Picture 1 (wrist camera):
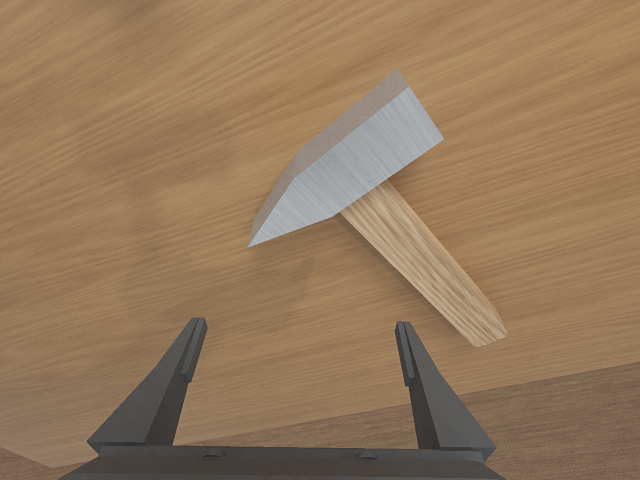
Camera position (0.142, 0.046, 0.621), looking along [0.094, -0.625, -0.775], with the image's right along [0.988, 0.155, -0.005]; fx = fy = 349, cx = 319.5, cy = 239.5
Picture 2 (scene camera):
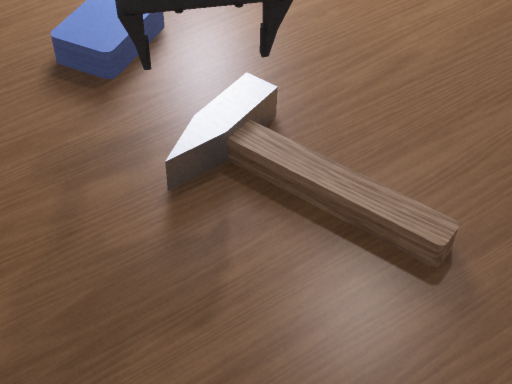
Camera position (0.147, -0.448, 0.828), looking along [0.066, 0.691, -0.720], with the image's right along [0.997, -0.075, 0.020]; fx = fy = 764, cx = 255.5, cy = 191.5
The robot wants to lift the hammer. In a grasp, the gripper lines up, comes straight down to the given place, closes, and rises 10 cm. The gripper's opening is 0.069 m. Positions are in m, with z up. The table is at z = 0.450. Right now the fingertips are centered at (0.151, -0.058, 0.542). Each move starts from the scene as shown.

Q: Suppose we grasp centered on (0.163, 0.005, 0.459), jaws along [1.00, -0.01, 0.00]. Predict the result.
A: It slips out as the fingers close.

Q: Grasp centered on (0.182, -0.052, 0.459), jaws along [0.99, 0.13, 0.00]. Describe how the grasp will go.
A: A finger hits the hammer on the way in.

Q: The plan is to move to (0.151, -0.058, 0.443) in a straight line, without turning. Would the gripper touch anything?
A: Yes.

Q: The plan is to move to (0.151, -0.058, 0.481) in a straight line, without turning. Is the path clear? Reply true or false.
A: true

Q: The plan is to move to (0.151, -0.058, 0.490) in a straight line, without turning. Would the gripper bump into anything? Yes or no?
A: No
